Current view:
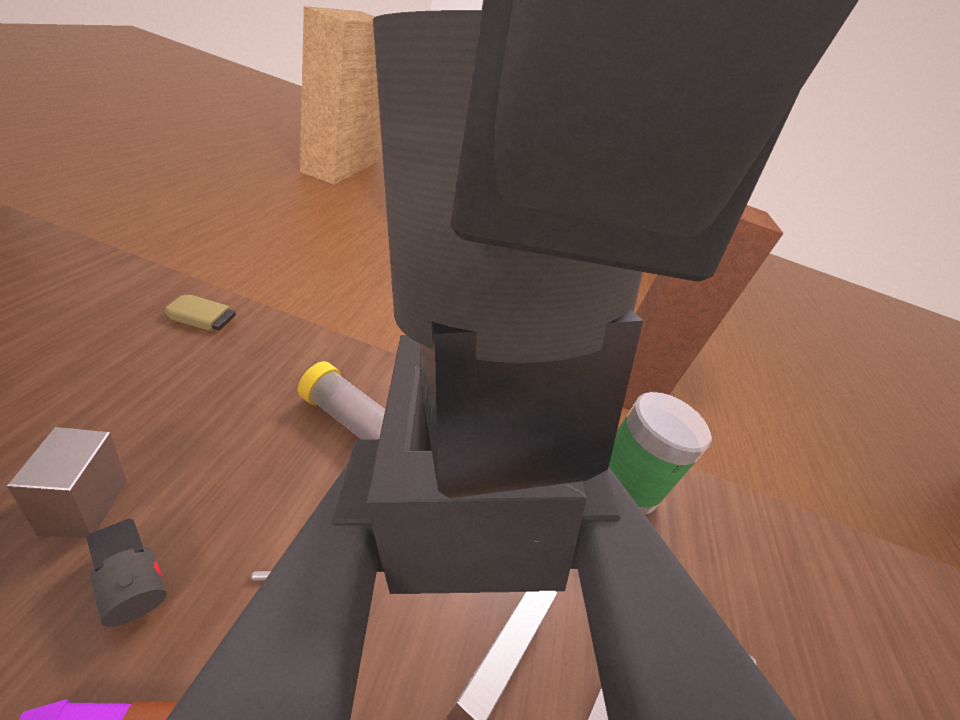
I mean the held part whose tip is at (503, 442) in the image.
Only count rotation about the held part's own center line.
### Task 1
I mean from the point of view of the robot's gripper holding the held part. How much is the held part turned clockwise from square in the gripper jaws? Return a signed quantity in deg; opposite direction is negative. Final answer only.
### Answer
-10
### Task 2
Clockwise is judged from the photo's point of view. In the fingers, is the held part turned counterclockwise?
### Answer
yes
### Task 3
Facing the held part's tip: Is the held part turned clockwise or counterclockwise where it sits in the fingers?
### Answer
clockwise
